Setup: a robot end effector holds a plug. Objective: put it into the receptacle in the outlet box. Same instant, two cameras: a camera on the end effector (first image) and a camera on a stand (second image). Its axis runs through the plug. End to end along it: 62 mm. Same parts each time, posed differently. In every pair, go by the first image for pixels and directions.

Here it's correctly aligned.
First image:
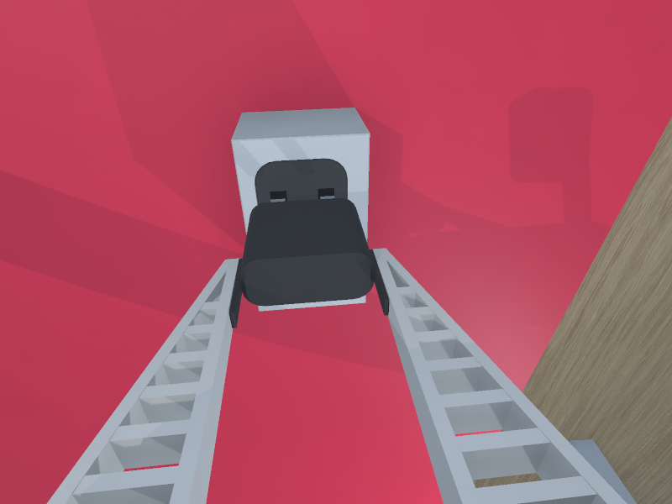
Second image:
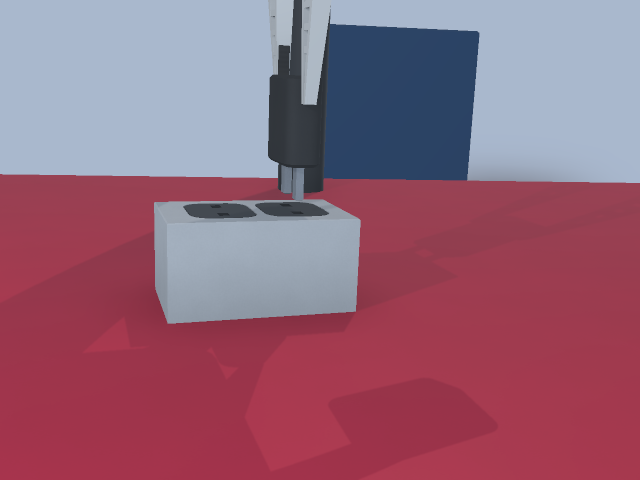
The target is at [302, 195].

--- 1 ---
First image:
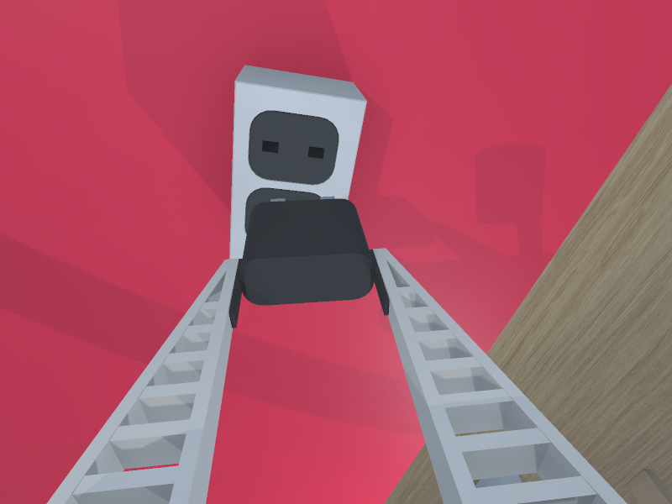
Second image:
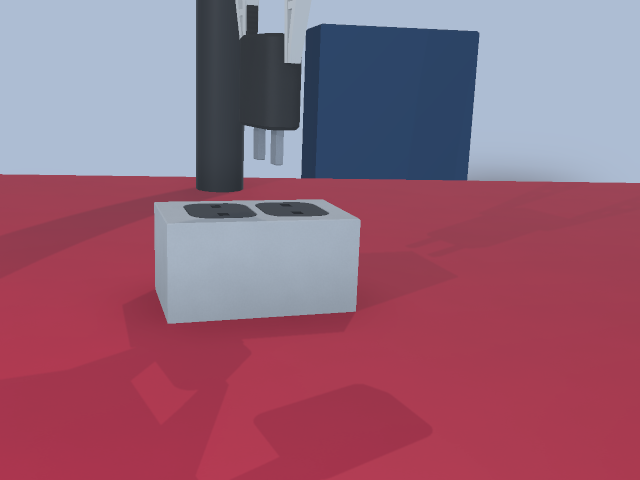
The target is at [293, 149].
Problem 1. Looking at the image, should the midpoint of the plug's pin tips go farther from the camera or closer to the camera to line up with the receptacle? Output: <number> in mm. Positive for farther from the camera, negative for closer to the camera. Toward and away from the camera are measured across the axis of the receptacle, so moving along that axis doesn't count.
-15.4
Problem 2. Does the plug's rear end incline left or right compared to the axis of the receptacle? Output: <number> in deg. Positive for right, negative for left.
0.0
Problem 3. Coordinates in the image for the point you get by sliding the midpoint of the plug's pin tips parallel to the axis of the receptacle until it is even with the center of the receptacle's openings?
[301, 179]
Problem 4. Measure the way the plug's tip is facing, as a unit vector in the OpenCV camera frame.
[-0.10, -0.53, 0.84]

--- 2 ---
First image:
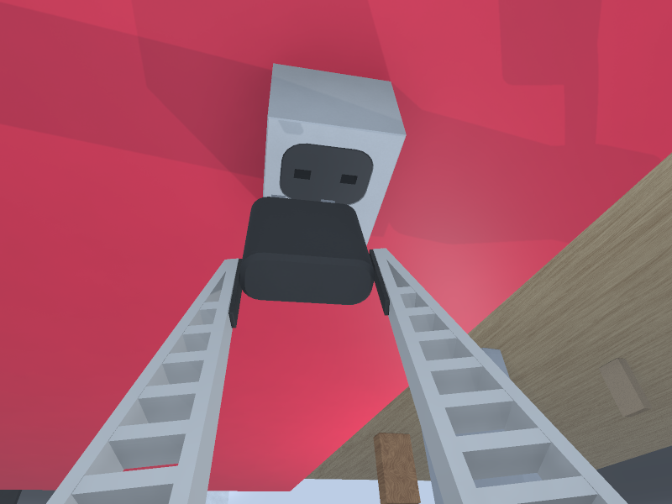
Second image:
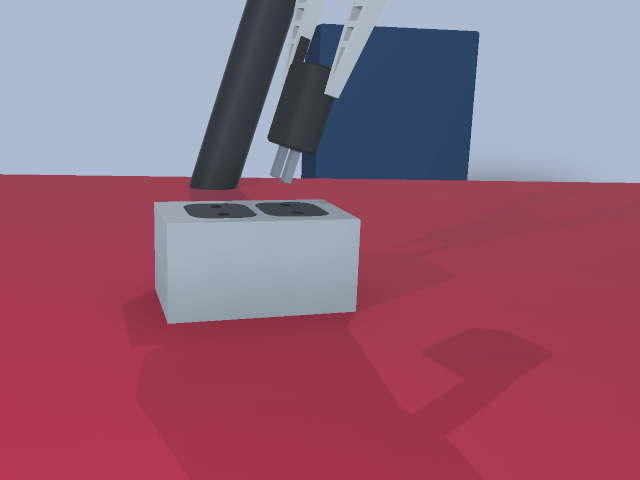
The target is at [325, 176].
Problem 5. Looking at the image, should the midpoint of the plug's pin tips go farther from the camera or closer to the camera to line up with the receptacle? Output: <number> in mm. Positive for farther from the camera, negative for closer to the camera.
-2.3
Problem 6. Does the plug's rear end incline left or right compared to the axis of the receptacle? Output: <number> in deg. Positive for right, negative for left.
2.5
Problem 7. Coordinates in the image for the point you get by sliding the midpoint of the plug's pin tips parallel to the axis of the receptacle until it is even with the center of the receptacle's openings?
[302, 181]
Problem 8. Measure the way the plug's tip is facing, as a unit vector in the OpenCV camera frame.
[-0.10, -0.53, 0.84]

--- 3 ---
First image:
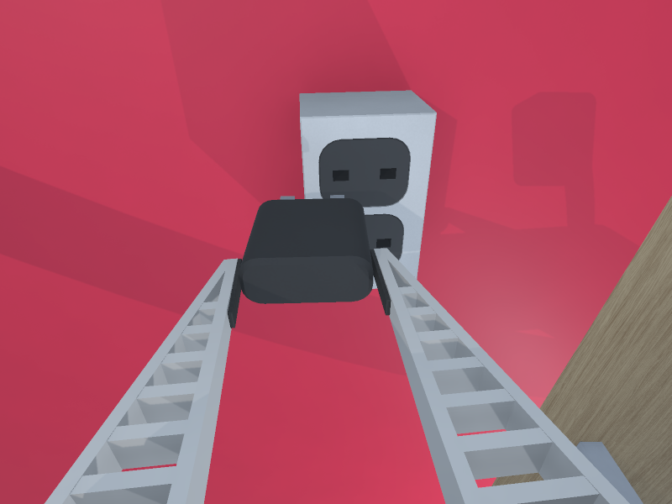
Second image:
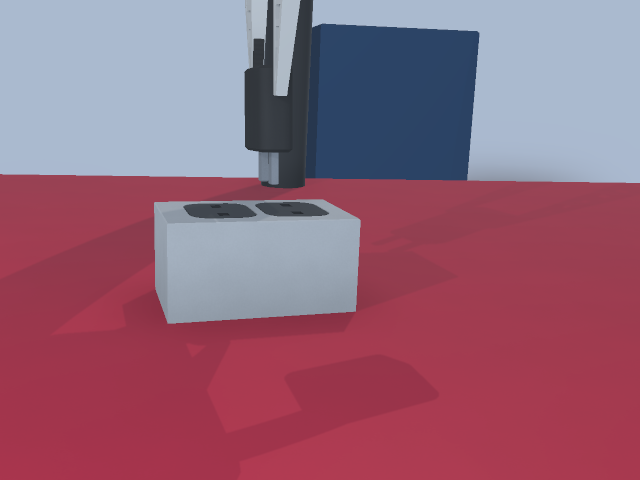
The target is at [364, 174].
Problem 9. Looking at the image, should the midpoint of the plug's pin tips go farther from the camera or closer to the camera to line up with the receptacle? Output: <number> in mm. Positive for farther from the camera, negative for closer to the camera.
-1.9
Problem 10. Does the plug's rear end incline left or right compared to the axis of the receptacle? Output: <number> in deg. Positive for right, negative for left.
-3.6
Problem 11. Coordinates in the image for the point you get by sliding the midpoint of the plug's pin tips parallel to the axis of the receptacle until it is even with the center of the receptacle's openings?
[312, 189]
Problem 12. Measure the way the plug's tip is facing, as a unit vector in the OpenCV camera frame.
[-0.01, -0.55, 0.83]
